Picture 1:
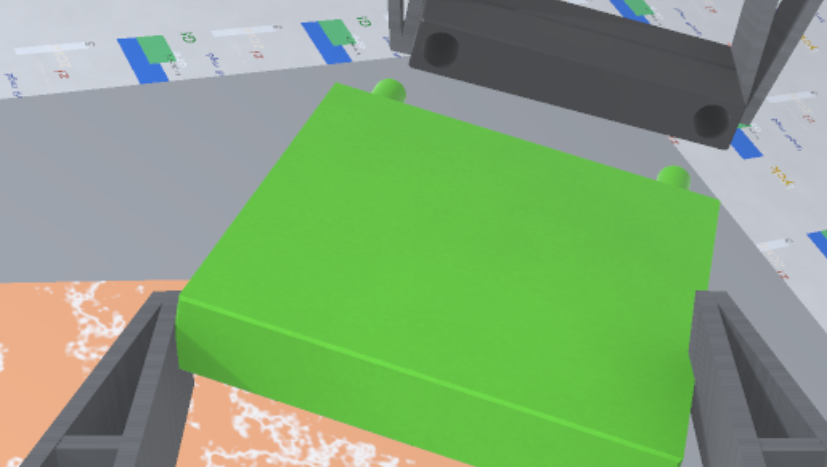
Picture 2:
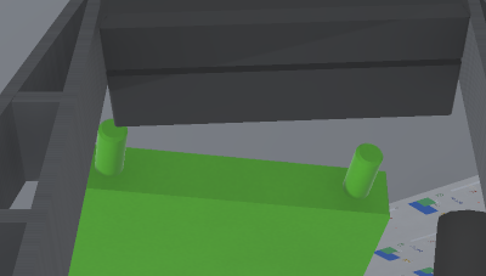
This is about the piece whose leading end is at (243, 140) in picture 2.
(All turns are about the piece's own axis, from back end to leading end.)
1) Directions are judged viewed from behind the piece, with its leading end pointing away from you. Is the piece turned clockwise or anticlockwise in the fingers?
clockwise
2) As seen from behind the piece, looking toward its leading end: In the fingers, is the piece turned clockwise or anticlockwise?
clockwise
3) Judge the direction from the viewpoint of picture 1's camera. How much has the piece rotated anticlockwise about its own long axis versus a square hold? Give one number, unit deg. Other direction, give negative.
-12.7
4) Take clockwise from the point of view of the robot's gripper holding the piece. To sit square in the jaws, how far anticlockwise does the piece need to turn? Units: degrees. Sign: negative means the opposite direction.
12.7
